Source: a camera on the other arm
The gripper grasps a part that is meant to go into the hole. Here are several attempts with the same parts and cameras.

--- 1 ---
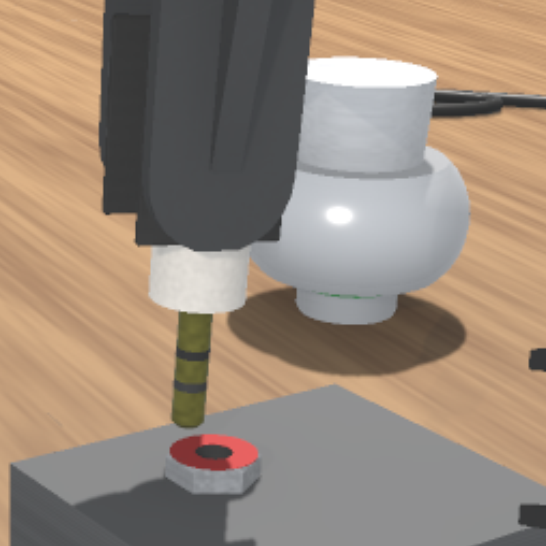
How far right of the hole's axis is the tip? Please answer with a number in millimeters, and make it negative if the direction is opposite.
-3
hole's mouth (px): x=213, y=452
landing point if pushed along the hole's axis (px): x=187, y=425

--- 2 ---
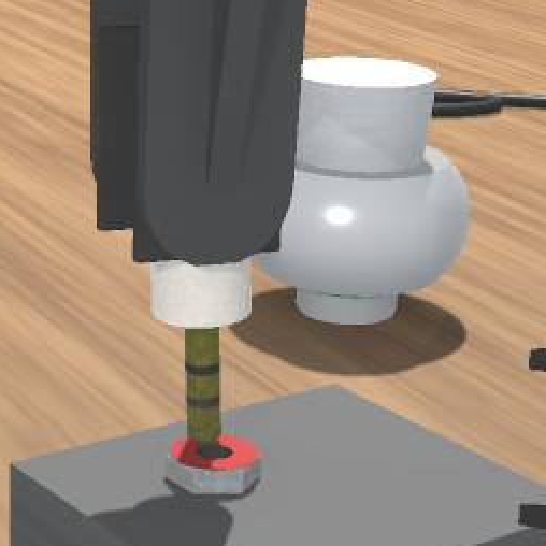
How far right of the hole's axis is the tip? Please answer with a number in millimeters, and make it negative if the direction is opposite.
-1
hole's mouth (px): x=213, y=452
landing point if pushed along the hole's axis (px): x=203, y=440

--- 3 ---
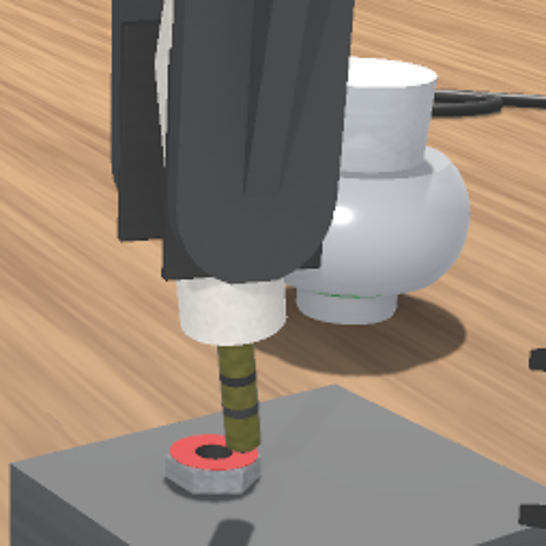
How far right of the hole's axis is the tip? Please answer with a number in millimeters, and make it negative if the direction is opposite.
3
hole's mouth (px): x=213, y=452
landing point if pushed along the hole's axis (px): x=242, y=479

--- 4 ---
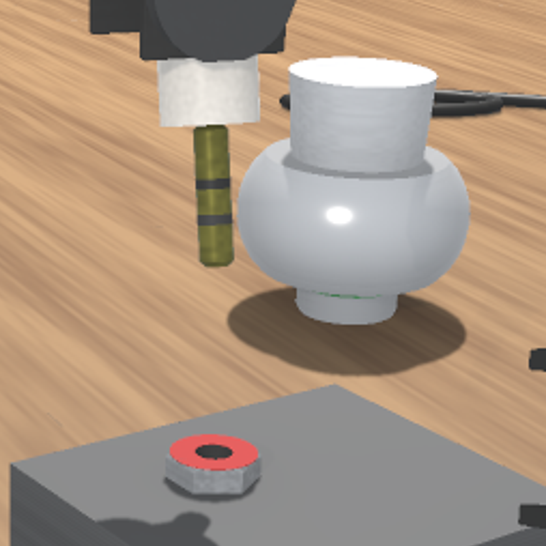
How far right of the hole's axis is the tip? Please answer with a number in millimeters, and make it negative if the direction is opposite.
-1
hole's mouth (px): x=213, y=452
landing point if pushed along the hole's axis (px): x=209, y=433

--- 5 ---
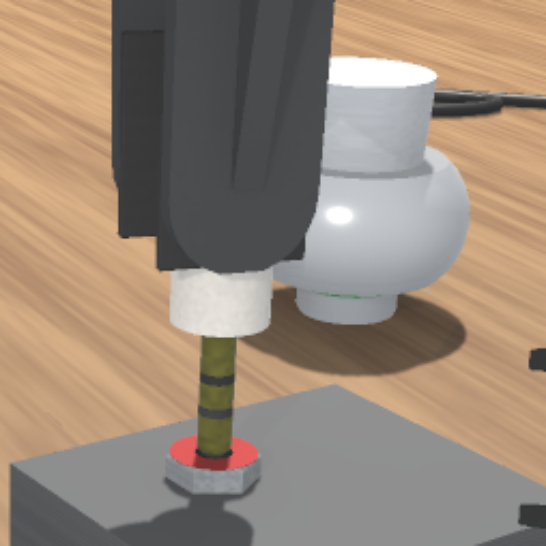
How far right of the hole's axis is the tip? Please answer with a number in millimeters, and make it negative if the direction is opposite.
0
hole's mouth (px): x=213, y=452
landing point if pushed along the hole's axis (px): x=213, y=452

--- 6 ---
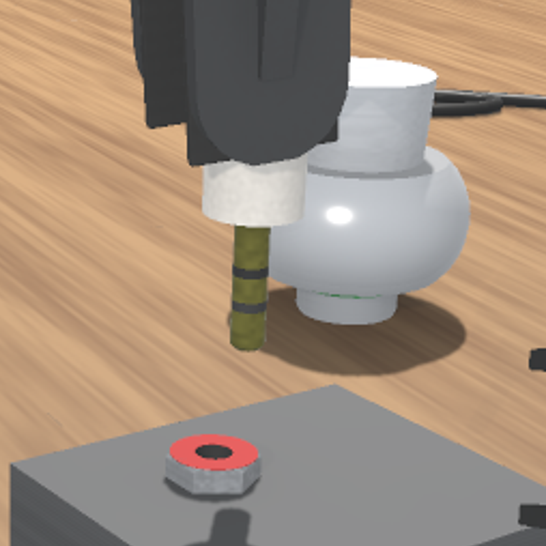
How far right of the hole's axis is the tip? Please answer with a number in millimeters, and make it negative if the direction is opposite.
3
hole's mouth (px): x=213, y=452
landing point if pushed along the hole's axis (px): x=241, y=448

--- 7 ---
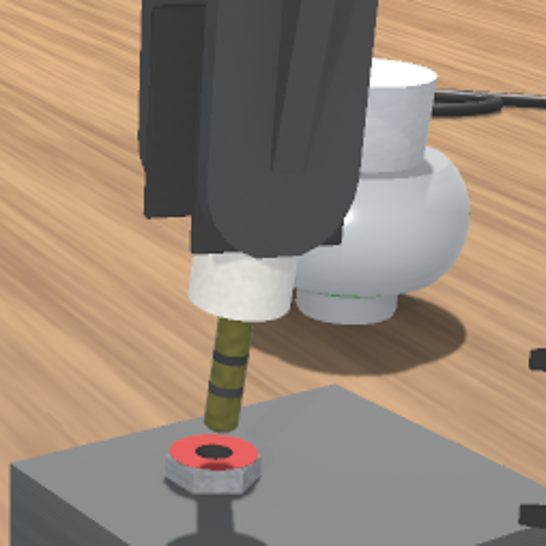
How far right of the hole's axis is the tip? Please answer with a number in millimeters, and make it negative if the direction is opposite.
1
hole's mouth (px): x=213, y=452
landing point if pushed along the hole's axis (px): x=218, y=457

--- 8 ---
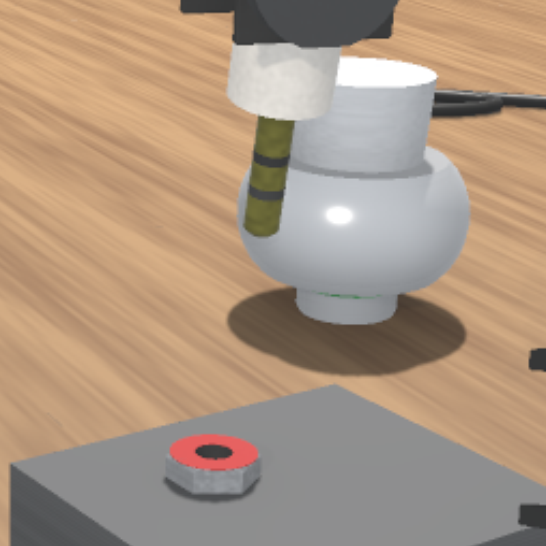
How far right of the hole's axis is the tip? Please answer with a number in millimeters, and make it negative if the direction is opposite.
4
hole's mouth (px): x=213, y=452
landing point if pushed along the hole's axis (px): x=249, y=447
